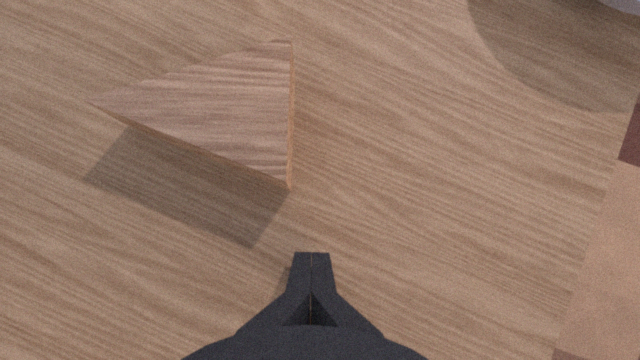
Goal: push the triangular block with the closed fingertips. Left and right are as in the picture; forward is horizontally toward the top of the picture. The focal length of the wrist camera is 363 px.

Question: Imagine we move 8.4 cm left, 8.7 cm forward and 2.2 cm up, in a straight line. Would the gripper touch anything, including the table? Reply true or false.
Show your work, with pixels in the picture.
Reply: Path of the gripper's tip: [311, 271] to [111, 64]
Height above the table: 0.5 cm to 2.6 cm
After 4.8 cm, a finger hits the triangular block at [253, 172].
Answer: true
